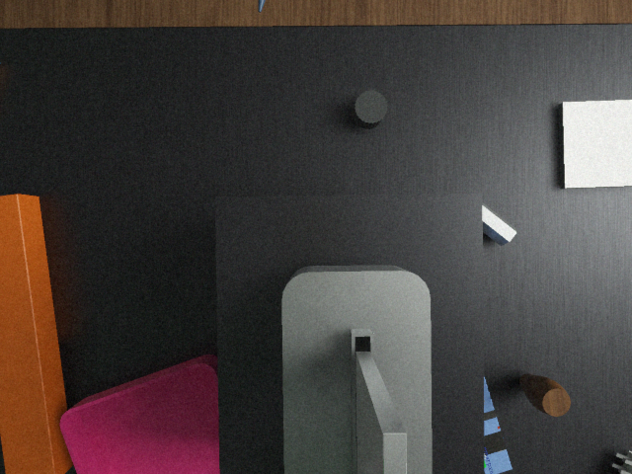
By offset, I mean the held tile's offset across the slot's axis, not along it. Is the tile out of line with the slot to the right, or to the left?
left
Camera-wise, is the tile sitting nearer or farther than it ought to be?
farther
